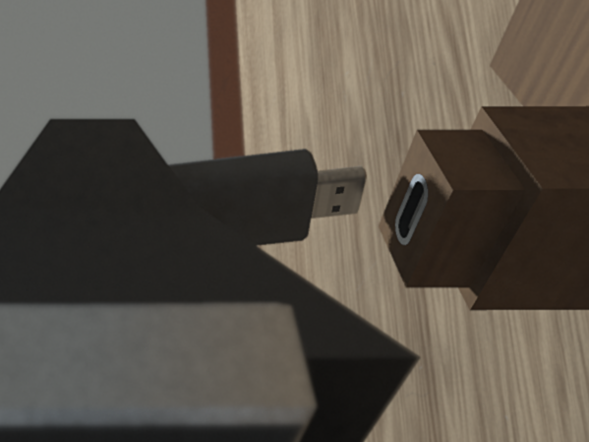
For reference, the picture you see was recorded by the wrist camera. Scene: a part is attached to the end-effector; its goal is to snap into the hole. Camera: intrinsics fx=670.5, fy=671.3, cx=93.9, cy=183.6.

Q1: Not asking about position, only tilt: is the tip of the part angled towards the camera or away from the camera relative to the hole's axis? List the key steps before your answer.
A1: If it were straight, the part would be seen about 68° from end-on
It's seen about 71° from end-on
Its rear end leans 71 - 68 = 3° away from the camera, so its tip points towards the camera
Answer: towards
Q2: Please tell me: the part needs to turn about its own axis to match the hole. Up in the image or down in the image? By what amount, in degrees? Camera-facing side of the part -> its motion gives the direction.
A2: up, 4°
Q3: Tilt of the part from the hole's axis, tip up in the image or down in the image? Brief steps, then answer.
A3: Tip at (360, 190)
20 mm back along its center line: (211, 206)
If it were straight, that would be at (211, 190)
The difference has a component of 16.0 px down in the image
At about 7.39 px/mm, that's 16.0 / 7.39 = 2.2 mm
Its rear end leans asin(2.2 / 20) = 6° that way, so its tip points up in the image
Answer: up
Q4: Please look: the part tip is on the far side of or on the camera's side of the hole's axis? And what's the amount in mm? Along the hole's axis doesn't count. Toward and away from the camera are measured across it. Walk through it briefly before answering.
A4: Tip at (360, 190), hole at (411, 210)
Gap along the axis ≈ 3.5 mm
Pushed straight in, it lands at (386, 190)
Its miss has a component of 24.5 px away from the camera
Scale that way ≈ 3.51 px/mm
Offset = 24.5 / 3.51 = 7.0 mm
Answer: far side, 7.0 mm
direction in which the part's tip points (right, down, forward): [0.99, -0.11, -0.05]
